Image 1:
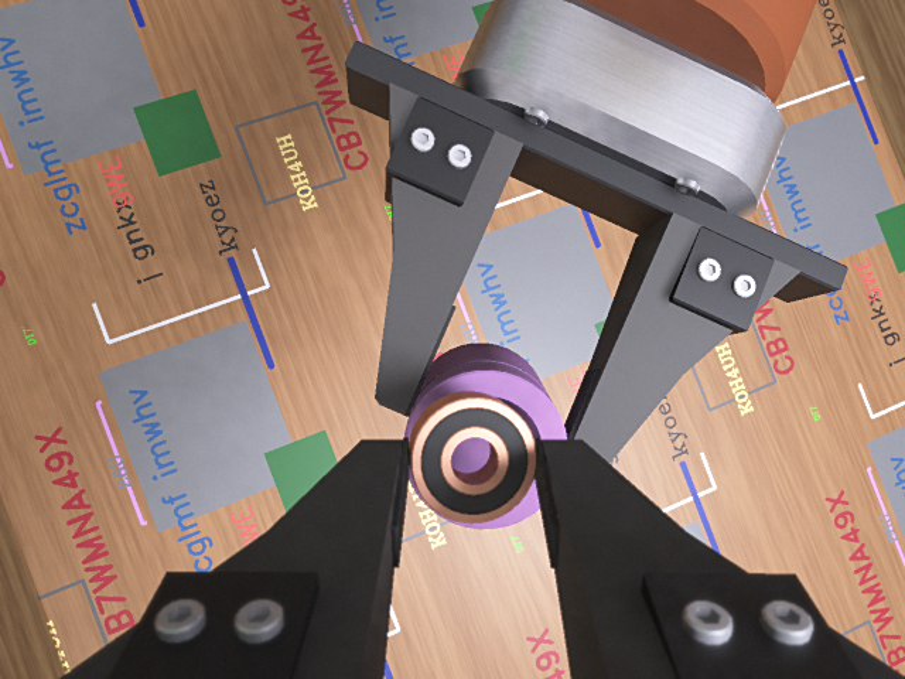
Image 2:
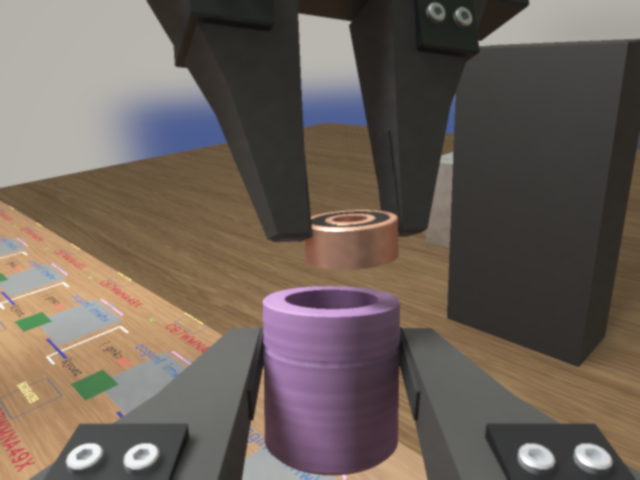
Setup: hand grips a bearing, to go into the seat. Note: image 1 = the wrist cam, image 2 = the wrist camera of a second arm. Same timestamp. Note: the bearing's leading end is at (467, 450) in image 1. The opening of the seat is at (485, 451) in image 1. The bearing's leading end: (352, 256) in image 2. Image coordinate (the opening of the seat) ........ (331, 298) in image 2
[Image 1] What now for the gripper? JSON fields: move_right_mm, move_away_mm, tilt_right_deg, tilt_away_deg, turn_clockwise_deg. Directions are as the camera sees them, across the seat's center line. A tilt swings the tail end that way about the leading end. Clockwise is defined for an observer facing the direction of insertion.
{"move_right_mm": 3.2, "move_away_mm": 3.9, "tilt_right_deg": -7, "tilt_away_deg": 5, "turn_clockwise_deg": 0}
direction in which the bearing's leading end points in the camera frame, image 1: [-0.11, -0.05, 0.99]
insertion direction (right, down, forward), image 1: [0.01, -0.15, 0.99]
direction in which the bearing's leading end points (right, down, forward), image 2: [0.07, 0.97, 0.23]
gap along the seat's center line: 10.4 mm
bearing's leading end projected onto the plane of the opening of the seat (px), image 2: (351, 300)
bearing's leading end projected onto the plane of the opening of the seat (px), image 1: (466, 434)

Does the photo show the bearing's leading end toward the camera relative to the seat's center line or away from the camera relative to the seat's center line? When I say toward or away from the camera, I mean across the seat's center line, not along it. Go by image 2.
toward
